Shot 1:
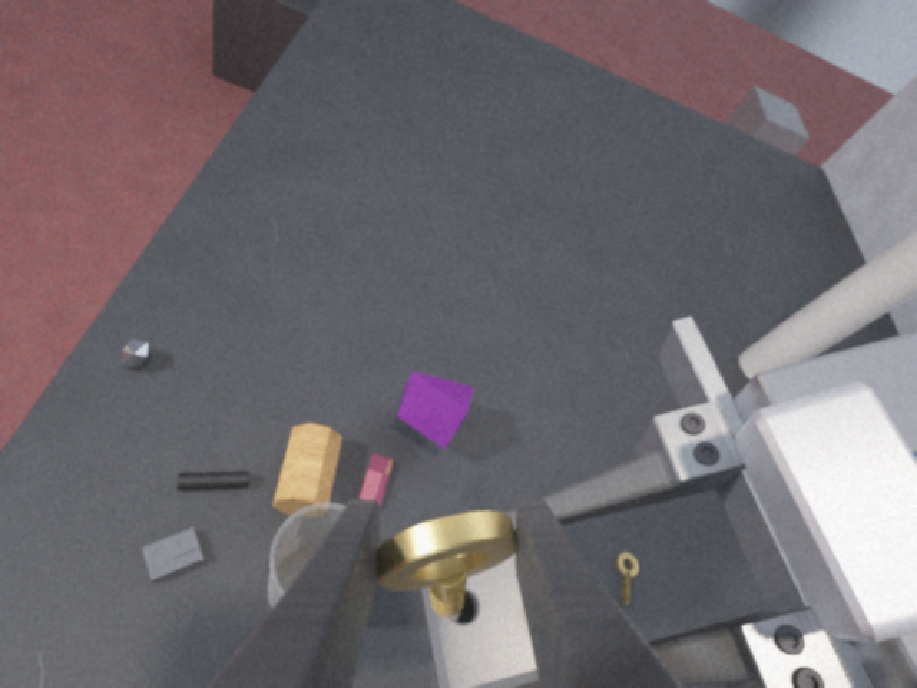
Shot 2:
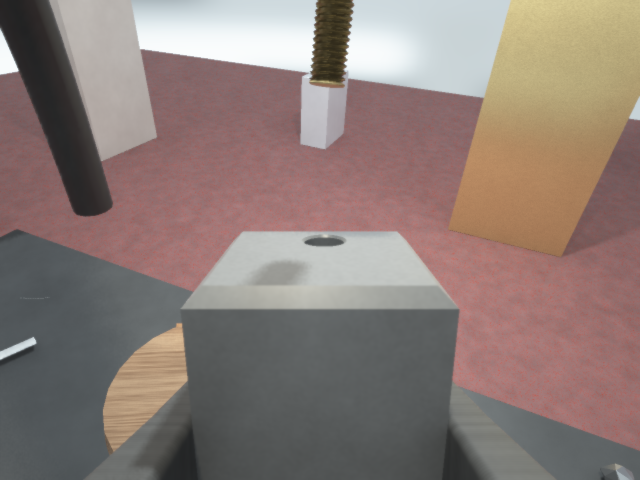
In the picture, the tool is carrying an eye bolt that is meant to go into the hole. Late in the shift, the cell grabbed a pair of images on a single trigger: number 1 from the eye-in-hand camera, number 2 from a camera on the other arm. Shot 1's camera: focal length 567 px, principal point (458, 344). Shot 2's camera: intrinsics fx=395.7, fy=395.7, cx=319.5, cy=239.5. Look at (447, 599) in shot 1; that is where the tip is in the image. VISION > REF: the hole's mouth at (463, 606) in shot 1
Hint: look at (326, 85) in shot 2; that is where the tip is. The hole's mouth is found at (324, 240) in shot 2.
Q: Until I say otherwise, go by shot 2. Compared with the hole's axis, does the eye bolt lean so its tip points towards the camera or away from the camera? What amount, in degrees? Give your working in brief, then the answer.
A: If it were straight, the eye bolt would be seen about 96° from end-on
It's seen about 96° from end-on
Its tail end leans 96 - 96 = 0°
=> 0°

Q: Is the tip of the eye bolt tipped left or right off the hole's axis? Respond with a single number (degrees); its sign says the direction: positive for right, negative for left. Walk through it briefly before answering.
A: Tip at (326, 85)
10 mm back along its center line: (333, 16)
If it were straight, that would be at (327, 15)
The difference has a component of 6.7 px right
At about 6.53 px/mm, that's 6.7 / 6.53 = 1.0 mm
Its tail end leans asin(1.0 / 10) = 6° that way, so its tip points left
=> -6

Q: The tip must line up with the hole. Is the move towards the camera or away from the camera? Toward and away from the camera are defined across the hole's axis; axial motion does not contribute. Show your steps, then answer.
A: Tip at (326, 85), hole at (324, 240)
Gap along the axis ≈ 24.6 mm
Pushed straight in, it lands at (326, 234)
Its miss has a component of 6.0 px away from the camera
Scale that way ≈ 1.52 px/mm
Offset = 6.0 / 1.52 = 3.9 mm
=> Towards

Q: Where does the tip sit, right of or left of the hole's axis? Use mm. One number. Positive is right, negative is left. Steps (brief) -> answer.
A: Tip at (326, 85), hole at (324, 240)
Gap along the axis ≈ 24.6 mm
Pushed straight in, it lands at (326, 234)
Its miss has a component of 1.9 px right
Scale that way ≈ 5.82 px/mm
Offset = 1.9 / 5.82 = 0.3 mm
=> 0.3
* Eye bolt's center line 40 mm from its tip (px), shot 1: (448, 533)
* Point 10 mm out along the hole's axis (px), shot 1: (465, 603)
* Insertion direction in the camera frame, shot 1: [-0.04, 0.48, 0.88]
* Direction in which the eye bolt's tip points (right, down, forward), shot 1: [-0.02, 0.57, 0.82]
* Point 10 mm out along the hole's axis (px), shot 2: (324, 180)
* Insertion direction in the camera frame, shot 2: [0.00, 0.96, 0.27]
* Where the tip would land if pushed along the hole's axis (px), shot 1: (445, 609)
